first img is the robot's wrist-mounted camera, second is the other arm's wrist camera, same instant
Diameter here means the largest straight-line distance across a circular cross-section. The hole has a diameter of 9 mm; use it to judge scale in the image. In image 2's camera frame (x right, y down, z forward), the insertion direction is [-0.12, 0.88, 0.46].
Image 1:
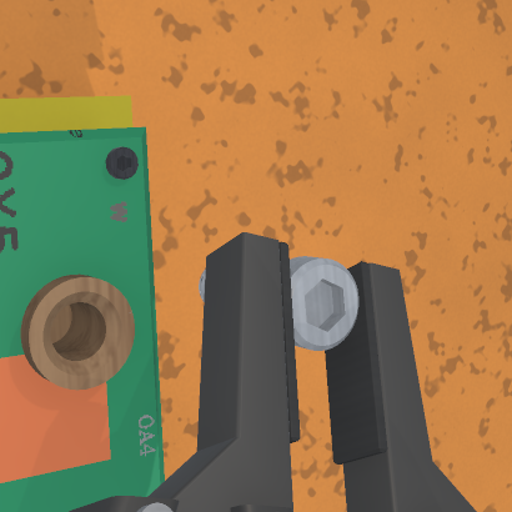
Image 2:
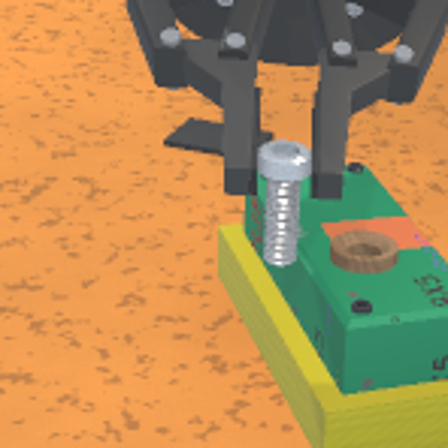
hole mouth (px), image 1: [83, 333]
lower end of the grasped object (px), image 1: [219, 285]
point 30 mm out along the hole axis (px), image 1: [173, 372]
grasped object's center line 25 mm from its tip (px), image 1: [308, 302]
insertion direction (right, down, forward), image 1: [-0.47, -0.04, 0.88]
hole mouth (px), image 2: [364, 245]
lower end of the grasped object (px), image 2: [280, 258]
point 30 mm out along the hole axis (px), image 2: [371, 135]
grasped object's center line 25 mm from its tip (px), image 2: [284, 164]
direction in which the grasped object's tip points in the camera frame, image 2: [-0.14, 0.87, 0.48]
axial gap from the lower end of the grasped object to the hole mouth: 0.12 cm
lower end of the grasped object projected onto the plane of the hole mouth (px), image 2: [280, 263]
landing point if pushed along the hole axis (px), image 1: [215, 284]

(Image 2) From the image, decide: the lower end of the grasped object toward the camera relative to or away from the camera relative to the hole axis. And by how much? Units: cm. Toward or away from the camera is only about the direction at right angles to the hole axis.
toward, 1.19 cm

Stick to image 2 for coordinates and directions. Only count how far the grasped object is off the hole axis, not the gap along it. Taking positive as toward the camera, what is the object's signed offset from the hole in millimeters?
+11.9 mm

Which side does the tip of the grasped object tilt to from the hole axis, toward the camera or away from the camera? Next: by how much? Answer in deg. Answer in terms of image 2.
away, 1°

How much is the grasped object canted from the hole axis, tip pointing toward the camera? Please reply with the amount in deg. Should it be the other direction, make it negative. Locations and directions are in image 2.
-1

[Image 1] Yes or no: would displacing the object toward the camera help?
Yes

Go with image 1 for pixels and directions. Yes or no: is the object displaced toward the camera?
No

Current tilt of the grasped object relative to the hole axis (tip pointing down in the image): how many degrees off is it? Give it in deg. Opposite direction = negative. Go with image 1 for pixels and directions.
1

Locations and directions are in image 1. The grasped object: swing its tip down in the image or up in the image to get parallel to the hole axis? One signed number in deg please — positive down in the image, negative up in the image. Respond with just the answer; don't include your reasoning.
-1
